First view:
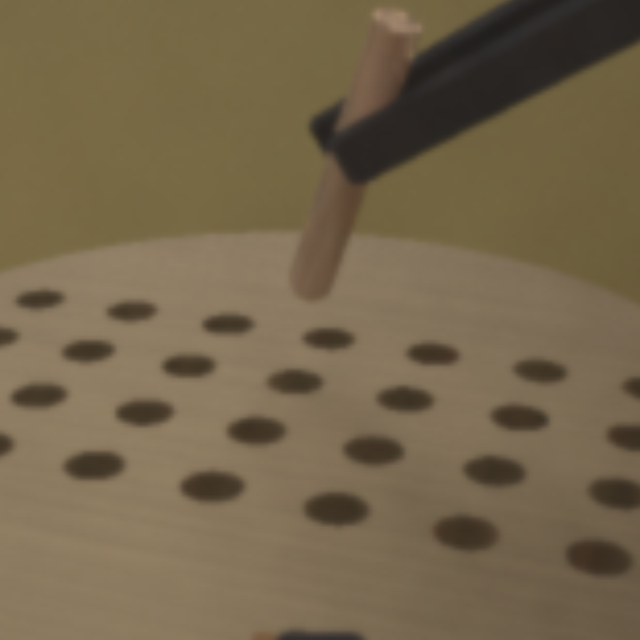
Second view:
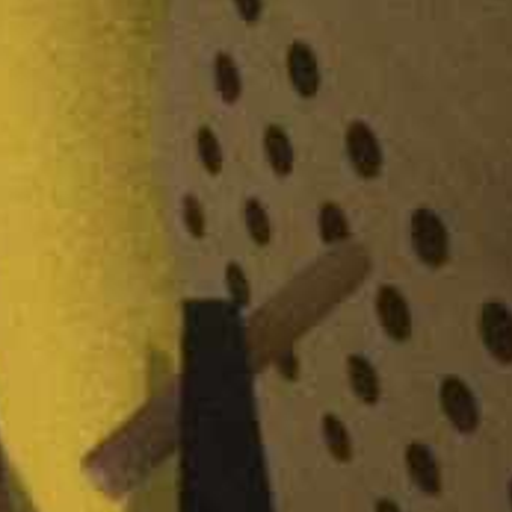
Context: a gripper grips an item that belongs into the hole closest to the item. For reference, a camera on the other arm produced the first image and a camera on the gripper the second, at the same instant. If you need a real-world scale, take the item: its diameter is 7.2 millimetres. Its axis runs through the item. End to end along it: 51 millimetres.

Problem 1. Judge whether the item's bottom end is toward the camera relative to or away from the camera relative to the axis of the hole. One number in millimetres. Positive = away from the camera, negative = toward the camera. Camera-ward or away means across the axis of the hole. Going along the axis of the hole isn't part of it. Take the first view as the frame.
-1.8
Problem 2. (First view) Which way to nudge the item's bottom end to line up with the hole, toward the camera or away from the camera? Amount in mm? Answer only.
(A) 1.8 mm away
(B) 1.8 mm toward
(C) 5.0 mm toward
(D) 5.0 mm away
A
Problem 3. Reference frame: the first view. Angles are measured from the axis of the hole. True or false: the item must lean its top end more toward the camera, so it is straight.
False
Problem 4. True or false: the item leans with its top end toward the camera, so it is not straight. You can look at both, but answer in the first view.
True
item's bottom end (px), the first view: x=305, y=295
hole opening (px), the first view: x=328, y=338
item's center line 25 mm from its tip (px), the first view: x=348, y=169
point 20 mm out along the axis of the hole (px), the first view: x=330, y=224
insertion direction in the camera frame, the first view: [0.06, 0.86, 0.51]
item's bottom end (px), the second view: x=361, y=250
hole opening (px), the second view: x=428, y=237
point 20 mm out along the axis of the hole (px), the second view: x=307, y=276
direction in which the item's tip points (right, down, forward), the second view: [0.71, -0.60, 0.36]
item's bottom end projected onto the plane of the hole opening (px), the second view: x=410, y=234
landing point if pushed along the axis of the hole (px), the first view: x=305, y=342
